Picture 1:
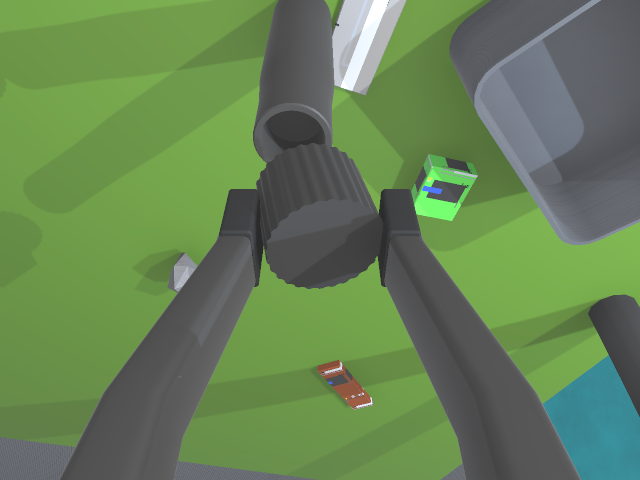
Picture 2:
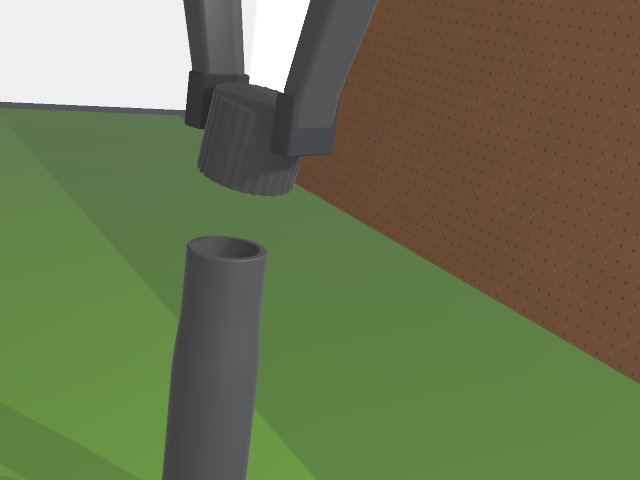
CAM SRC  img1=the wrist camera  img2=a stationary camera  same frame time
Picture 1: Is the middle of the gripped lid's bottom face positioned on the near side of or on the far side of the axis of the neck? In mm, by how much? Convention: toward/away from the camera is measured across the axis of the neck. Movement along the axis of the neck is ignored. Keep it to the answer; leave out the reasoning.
0.2 mm to the far side
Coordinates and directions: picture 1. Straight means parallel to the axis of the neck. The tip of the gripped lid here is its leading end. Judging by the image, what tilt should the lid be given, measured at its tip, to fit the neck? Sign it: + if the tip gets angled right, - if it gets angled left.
12°
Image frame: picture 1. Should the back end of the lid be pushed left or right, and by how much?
Left, 12°
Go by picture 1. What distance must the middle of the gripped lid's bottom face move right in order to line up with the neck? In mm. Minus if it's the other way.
-6.1
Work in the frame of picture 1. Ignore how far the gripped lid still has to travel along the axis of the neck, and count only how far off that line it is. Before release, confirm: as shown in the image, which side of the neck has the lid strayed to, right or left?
Right
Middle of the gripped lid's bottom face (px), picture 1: [308, 189]
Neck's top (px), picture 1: [292, 140]
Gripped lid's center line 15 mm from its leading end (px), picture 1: [317, 220]
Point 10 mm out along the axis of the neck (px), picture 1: [291, 156]
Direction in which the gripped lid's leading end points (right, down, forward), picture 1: [-0.20, -0.67, 0.71]
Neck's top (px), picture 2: [227, 247]
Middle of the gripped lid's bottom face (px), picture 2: [245, 174]
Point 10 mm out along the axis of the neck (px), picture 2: [230, 220]
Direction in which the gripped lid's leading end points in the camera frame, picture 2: [-0.27, 0.88, 0.40]
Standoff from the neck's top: 28.0 mm
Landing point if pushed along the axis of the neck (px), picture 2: [237, 252]
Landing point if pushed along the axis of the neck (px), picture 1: [309, 142]
